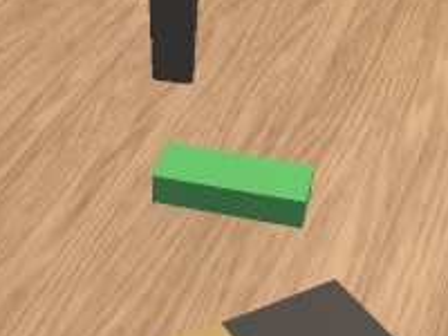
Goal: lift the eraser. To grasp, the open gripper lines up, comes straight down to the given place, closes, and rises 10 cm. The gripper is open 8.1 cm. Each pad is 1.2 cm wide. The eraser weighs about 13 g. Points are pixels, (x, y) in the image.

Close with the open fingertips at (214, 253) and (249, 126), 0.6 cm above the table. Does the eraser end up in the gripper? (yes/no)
yes
